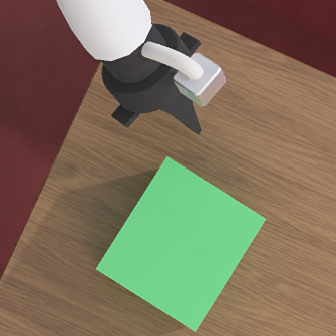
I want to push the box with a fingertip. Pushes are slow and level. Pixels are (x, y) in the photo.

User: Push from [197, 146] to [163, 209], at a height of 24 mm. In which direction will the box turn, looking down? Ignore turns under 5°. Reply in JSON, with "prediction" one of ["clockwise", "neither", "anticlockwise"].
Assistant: {"prediction": "anticlockwise"}
